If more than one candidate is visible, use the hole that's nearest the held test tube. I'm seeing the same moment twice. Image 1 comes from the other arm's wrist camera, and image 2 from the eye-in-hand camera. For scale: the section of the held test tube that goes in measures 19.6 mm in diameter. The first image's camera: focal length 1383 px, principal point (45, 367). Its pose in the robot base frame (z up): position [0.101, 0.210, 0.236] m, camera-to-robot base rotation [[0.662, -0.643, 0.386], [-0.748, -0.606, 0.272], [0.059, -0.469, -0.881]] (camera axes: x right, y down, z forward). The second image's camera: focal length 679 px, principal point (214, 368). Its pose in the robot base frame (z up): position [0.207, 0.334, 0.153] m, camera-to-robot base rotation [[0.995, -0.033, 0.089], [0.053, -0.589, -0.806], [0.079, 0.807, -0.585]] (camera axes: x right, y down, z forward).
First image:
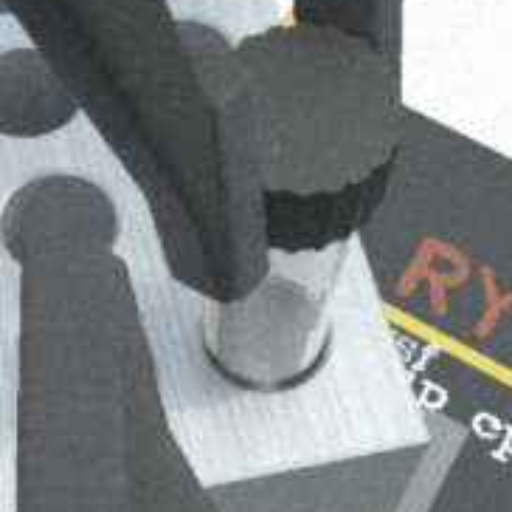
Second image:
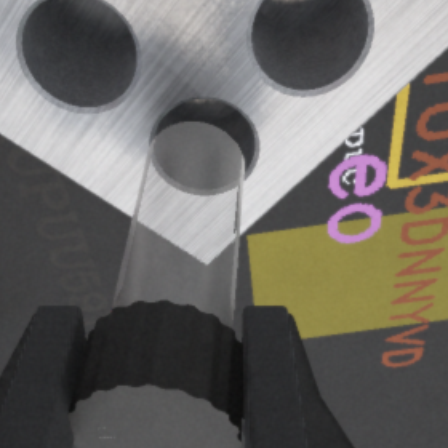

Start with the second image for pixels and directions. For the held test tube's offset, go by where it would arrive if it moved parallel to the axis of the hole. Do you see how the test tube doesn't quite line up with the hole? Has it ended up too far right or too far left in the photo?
It's ended up too far left.
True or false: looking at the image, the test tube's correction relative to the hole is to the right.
True
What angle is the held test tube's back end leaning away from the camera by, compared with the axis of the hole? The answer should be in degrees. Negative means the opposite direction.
1
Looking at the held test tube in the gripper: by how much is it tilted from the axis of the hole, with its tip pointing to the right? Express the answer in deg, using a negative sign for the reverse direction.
4
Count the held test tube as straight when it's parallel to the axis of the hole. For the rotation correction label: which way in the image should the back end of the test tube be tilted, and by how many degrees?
Right, 4°
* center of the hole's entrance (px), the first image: (265, 333)
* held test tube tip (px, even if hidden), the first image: (263, 327)
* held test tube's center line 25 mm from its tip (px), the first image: (276, 257)
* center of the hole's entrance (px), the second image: (204, 149)
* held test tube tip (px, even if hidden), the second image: (195, 163)
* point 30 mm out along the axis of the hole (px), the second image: (202, 245)
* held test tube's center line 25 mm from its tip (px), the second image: (183, 247)
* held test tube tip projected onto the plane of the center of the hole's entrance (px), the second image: (196, 150)
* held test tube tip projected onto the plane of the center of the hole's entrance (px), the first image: (261, 340)
